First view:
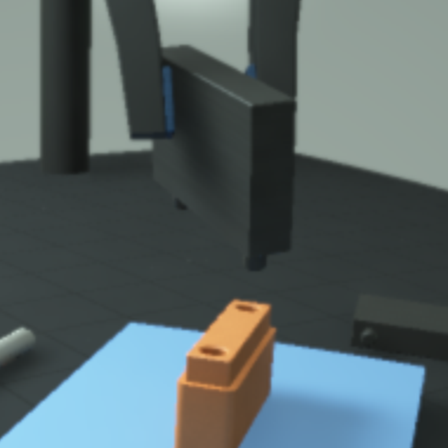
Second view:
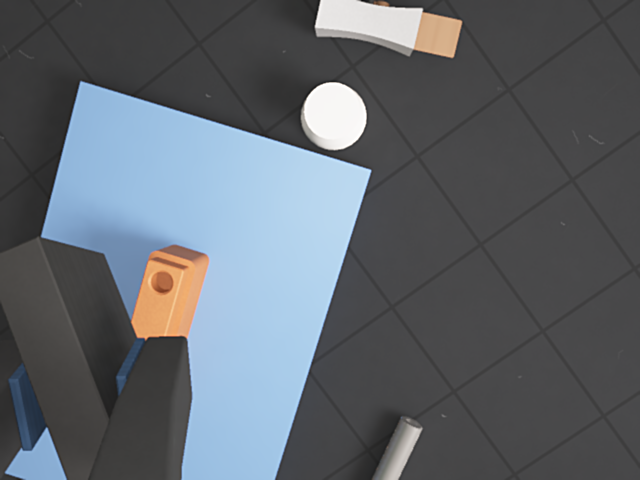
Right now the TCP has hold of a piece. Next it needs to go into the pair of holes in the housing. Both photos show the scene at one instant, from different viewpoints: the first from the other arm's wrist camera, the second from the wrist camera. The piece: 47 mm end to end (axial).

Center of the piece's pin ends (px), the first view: (216, 234)
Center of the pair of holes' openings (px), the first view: (232, 327)
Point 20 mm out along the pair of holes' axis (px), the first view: (236, 260)
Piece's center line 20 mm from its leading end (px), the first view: (217, 167)
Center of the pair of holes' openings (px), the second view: (143, 344)
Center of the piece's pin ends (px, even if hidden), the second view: (130, 359)
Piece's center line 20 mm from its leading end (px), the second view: (106, 366)
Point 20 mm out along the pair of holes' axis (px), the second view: (120, 363)
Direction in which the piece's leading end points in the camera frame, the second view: [-0.01, 0.12, 0.99]
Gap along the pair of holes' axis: 28 mm
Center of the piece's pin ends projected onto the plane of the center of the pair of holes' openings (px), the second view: (161, 333)
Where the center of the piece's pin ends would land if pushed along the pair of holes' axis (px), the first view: (211, 330)
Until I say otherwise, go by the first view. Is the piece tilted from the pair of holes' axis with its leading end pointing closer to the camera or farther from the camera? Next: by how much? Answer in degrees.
12.4° farther
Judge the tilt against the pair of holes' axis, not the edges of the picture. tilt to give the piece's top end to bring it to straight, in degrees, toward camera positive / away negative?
-12.4°
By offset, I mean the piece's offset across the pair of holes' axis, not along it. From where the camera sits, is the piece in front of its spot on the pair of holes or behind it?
in front
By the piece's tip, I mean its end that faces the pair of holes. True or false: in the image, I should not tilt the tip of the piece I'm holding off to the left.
False
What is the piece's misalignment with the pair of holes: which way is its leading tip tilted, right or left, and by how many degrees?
Right, 2.1 degrees
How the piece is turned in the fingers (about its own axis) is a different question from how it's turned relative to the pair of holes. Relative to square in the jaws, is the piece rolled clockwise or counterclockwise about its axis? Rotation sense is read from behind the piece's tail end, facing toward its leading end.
Counterclockwise
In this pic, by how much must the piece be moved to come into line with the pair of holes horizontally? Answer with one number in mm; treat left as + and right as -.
-6 mm
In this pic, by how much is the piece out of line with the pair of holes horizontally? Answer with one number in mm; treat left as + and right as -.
+6 mm
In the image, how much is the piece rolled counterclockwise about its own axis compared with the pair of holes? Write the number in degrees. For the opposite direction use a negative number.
40.8
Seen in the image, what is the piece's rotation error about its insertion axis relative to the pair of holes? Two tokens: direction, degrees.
anticlockwise 40.8
